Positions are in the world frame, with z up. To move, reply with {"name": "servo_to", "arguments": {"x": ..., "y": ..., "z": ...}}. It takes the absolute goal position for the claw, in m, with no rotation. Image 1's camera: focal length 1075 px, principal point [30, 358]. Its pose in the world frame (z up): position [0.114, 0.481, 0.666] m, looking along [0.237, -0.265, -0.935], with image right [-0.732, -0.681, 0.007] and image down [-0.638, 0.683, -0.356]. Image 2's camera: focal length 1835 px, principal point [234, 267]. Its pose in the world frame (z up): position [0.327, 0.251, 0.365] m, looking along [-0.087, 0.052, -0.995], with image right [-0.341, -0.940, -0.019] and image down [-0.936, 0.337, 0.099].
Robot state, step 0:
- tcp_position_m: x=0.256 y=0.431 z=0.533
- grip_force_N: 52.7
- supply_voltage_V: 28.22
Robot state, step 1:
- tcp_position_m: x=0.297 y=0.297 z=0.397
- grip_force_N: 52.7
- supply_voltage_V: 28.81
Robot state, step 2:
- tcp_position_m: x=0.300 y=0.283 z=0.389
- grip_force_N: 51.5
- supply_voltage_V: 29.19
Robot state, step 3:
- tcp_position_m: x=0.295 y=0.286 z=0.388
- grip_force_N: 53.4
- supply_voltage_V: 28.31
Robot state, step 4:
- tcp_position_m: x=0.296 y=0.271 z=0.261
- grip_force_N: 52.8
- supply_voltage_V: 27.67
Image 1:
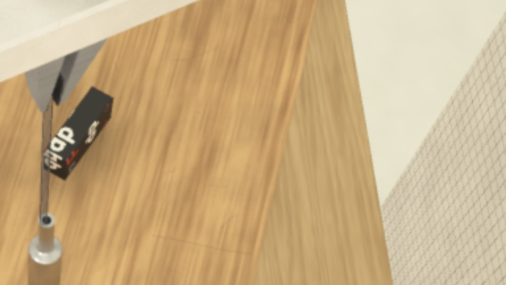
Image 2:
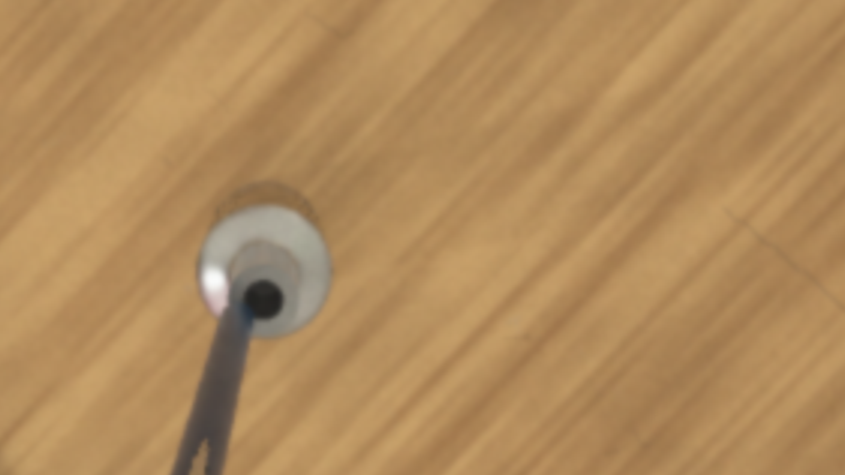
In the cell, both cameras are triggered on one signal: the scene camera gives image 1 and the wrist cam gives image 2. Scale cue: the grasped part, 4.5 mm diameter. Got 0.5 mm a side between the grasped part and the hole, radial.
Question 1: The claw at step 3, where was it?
x=0.295 y=0.286 z=0.388
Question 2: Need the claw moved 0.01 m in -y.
{"name": "servo_to", "arguments": {"x": 0.296, "y": 0.261, "z": 0.261}}
